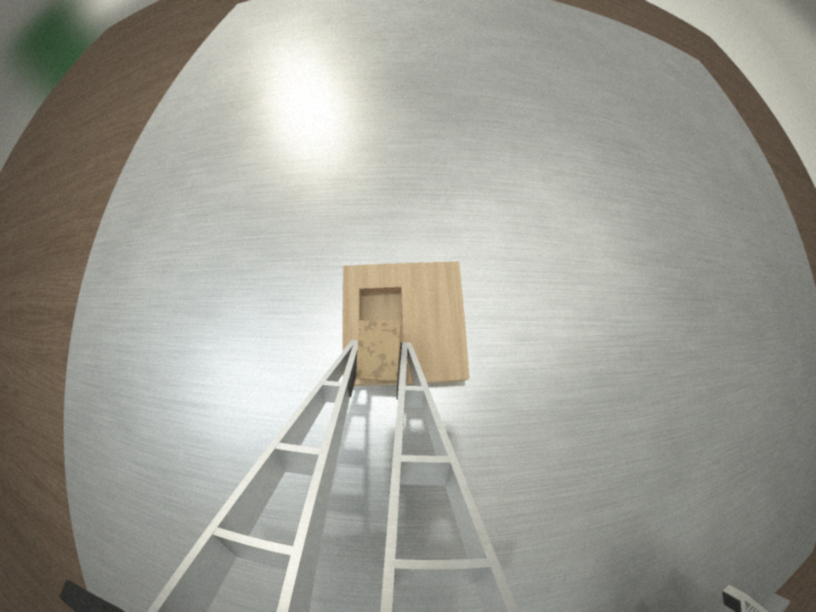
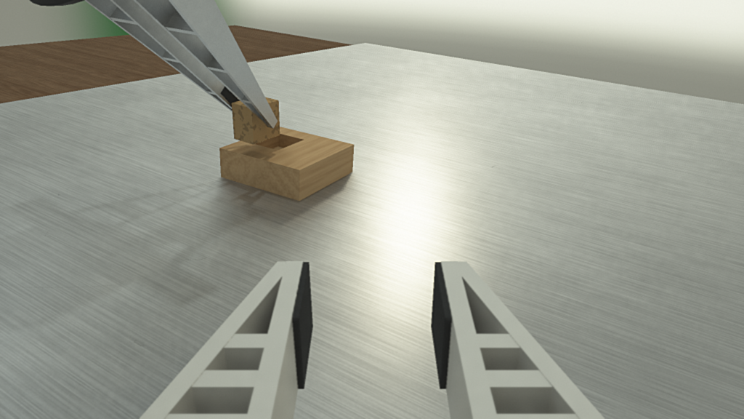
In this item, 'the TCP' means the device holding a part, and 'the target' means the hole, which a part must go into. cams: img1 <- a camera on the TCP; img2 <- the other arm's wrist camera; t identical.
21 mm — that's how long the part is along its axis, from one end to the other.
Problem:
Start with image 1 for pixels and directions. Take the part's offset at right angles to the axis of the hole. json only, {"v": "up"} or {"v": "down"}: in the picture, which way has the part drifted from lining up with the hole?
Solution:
{"v": "down"}

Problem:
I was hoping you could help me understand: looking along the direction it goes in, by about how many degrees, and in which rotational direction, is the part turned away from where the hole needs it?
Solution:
5° clockwise

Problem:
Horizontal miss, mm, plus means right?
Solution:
1.6 mm
